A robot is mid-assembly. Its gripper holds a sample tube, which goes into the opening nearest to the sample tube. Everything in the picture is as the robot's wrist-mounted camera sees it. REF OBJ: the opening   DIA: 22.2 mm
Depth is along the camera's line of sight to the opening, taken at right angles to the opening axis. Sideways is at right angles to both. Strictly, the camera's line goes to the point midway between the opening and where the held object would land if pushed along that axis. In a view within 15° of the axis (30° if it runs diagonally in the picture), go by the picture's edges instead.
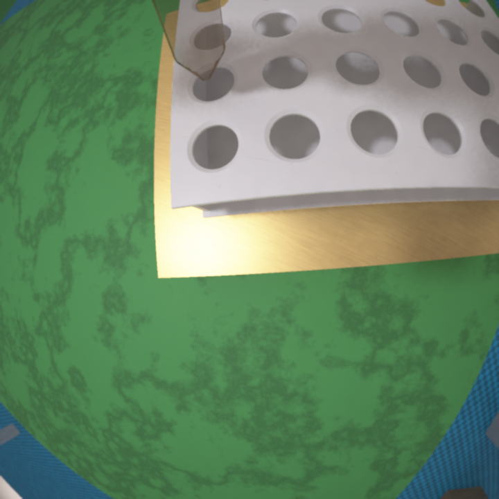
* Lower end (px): [205, 76]
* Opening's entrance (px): [211, 81]
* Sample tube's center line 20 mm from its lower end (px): [198, 48]
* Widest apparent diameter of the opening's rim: 45 px
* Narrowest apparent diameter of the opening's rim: 32 px
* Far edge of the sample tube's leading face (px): [203, 72]
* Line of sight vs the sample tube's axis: 40.1 deg
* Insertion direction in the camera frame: [0.19, -0.01, 0.98]

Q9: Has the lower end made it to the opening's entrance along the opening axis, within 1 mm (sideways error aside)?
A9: No
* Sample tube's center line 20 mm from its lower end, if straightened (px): [189, 50]
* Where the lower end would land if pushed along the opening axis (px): [211, 85]

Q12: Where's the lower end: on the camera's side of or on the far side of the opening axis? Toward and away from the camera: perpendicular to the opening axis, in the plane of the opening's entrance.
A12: Camera's side

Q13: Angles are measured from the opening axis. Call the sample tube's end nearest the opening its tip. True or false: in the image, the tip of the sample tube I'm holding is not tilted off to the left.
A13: False

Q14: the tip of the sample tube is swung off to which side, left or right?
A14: left
